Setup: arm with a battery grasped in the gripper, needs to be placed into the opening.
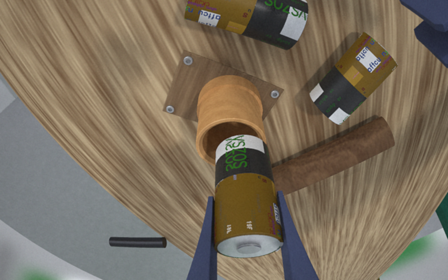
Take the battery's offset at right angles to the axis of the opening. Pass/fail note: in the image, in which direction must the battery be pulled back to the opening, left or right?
Left
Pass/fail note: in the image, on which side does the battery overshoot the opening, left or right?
Right
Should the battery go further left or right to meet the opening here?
left
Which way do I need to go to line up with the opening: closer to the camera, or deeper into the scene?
Closer to the camera.
